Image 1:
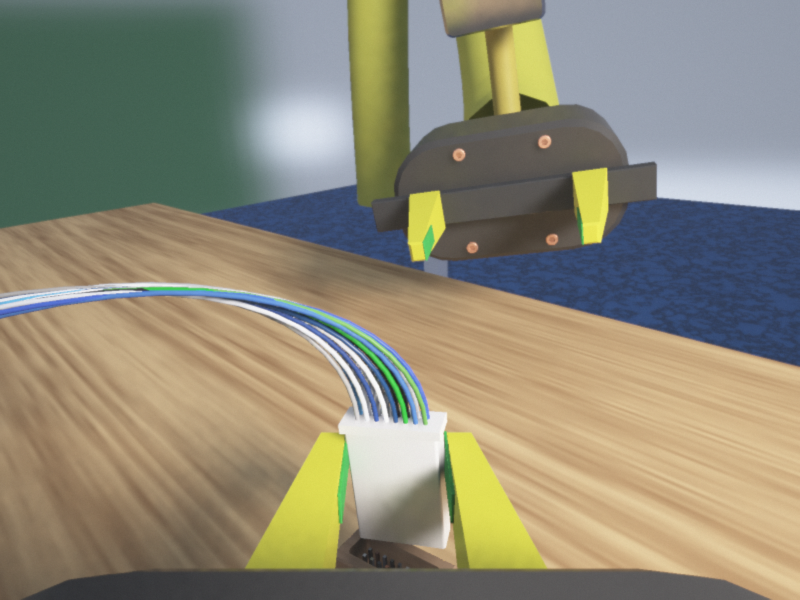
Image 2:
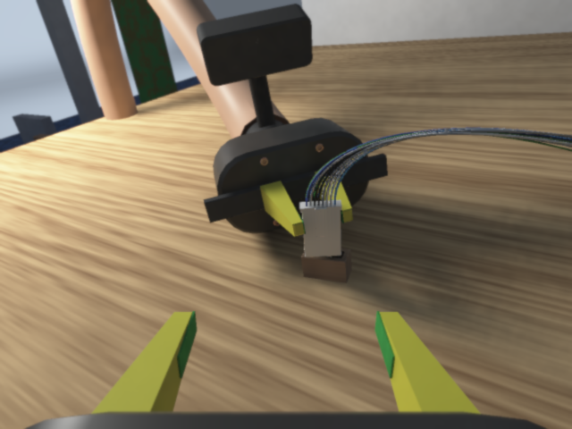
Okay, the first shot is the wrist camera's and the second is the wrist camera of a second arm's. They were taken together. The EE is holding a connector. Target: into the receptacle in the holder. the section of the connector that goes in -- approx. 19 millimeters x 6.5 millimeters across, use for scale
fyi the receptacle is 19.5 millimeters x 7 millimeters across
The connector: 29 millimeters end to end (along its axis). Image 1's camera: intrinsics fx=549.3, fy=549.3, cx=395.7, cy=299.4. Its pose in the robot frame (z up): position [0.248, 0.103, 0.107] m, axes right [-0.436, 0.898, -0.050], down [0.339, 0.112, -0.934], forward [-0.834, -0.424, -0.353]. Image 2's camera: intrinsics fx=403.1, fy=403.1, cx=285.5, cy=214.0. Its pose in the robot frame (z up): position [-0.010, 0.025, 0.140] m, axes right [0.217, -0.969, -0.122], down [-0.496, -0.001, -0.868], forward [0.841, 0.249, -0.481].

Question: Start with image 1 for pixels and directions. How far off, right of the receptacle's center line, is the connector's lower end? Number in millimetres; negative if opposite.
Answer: 3.0
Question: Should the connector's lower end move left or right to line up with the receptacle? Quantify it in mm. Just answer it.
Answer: left, 3.0 mm
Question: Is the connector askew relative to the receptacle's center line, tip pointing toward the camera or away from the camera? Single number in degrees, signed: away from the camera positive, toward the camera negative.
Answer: 0
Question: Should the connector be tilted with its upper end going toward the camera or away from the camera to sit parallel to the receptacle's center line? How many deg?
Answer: 0°
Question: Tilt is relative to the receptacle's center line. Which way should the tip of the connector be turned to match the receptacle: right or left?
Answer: Left
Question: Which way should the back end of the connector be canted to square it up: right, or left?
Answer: It should be canted right.
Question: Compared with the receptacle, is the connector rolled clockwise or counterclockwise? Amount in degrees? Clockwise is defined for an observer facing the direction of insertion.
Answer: counterclockwise, 20°
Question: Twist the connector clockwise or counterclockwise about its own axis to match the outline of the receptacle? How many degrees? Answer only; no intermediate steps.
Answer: clockwise, 20°
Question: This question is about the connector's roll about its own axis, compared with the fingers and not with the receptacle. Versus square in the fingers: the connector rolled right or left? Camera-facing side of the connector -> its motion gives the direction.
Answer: left
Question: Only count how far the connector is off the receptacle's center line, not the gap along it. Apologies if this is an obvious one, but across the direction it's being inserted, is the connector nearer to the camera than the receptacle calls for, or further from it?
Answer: further
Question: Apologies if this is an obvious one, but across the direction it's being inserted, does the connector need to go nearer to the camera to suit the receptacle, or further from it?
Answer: nearer
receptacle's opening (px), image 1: (392, 560)
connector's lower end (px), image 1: (405, 532)
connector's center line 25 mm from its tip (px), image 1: (394, 436)
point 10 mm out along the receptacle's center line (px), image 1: (390, 522)
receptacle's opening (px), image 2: (325, 252)
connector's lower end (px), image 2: (322, 253)
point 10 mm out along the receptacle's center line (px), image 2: (324, 237)
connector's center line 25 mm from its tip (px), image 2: (320, 211)
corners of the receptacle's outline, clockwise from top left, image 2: (310, 247), (345, 251), (341, 258), (306, 254)
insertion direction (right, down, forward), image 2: [0.12, 0.87, 0.48]
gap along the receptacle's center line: 3.3 mm
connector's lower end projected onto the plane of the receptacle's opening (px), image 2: (323, 258)
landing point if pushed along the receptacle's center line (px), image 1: (405, 544)
